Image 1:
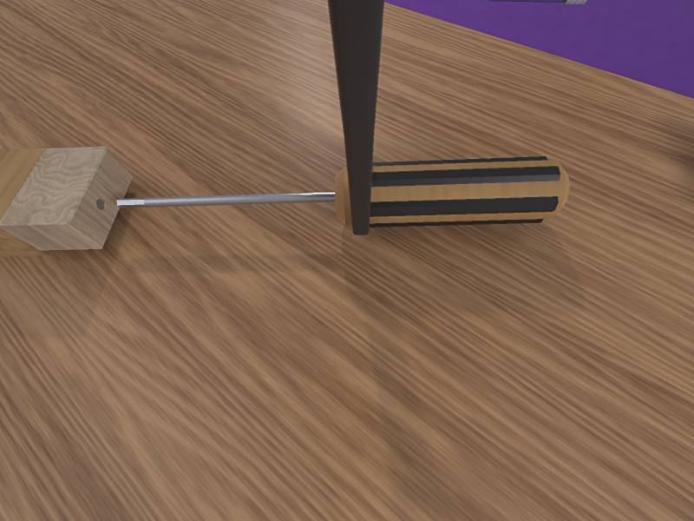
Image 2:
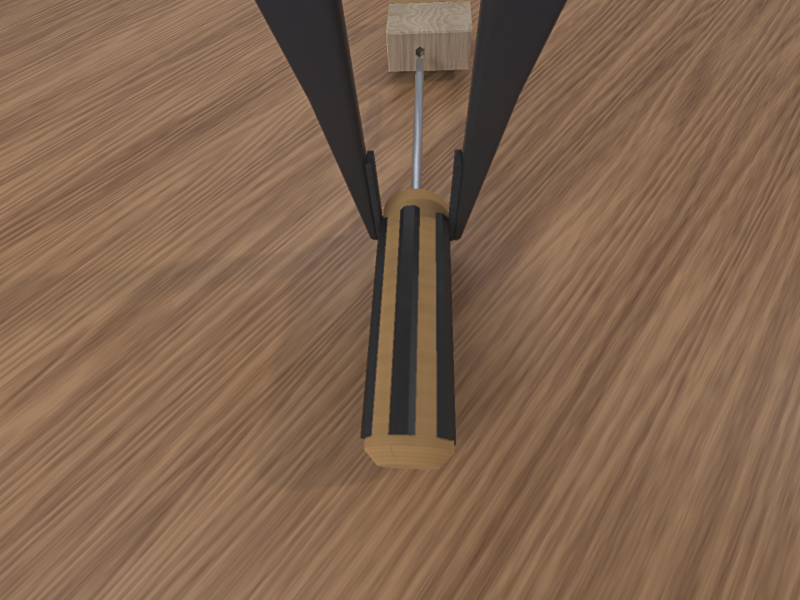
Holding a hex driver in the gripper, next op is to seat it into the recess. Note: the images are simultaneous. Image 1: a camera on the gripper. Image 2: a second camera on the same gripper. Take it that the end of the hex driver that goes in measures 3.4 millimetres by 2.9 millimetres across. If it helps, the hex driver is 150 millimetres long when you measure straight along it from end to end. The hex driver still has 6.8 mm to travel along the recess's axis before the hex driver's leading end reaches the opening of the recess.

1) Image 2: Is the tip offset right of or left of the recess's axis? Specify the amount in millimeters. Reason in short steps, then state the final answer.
Tip at (419, 61), recess at (420, 52)
Gap along the axis ≈ 6.8 mm
Pushed straight in, it lands at (420, 51)
Its miss has a component of 0.1 px left
Scale that way ≈ 2.41 px/mm
Offset = 0.1 / 2.41 = 0.0 mm
=> 0.0 mm
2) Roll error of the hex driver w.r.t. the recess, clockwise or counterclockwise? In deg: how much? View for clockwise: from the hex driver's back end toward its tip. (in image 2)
Unclear from this view: probably between 16 deg clockwise and 13 deg counterclockwise. A closer look or another angle would help.
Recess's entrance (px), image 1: (101, 204)
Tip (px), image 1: (119, 203)
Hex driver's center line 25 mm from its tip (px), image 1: (188, 201)
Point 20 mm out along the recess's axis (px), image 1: (156, 202)
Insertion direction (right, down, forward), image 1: [-1.00, 0.02, 0.05]
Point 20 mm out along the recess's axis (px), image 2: (419, 81)
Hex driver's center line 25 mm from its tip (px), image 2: (418, 99)
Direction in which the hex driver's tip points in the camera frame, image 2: [0.04, -0.88, 0.47]
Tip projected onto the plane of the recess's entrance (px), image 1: (100, 203)
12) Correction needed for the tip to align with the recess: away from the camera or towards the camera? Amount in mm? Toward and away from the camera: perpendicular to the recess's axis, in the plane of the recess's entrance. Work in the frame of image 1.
0.2 mm away
